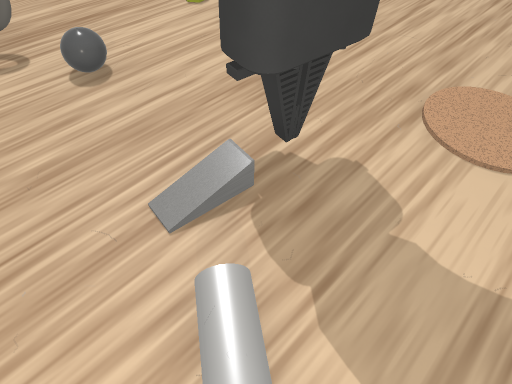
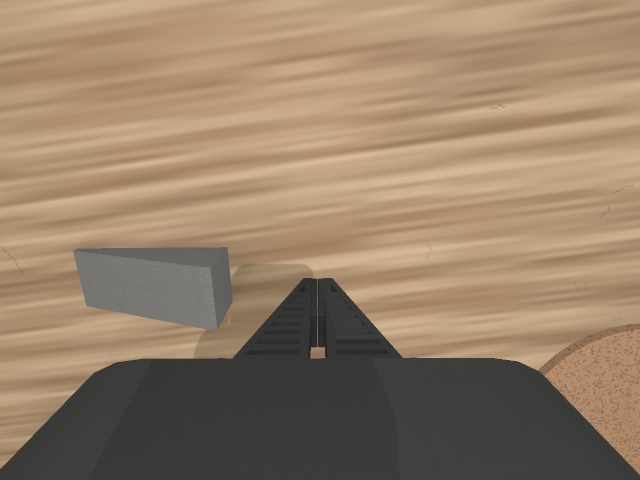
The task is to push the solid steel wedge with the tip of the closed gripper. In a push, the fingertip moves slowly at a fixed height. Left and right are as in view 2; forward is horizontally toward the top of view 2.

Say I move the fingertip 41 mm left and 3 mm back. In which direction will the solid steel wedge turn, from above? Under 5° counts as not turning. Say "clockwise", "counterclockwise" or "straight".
straight

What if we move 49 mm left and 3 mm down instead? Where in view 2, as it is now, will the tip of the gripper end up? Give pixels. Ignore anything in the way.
(193, 288)

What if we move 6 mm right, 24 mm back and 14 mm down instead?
(330, 327)

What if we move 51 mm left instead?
(183, 292)
